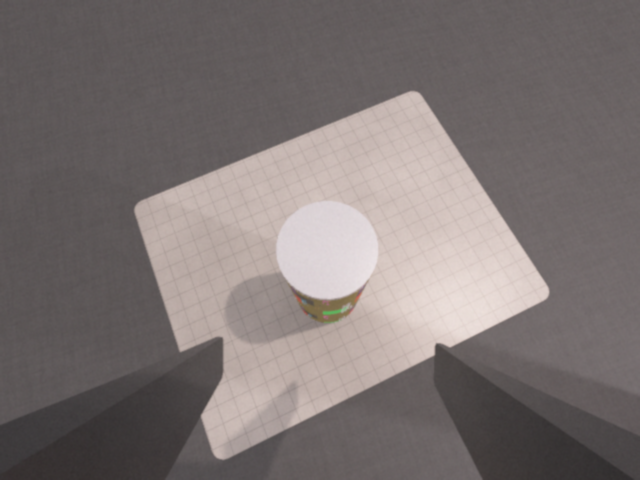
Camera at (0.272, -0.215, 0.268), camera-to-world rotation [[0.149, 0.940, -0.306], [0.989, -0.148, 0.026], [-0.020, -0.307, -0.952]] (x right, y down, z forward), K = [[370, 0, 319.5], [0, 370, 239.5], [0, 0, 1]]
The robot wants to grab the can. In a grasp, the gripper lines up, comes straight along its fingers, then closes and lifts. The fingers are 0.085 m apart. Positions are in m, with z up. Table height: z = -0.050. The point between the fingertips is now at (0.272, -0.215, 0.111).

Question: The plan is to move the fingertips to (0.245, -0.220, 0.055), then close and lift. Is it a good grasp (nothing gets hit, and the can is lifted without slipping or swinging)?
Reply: No

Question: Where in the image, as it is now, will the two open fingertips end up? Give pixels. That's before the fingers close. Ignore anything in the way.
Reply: (237, 309) and (386, 314)
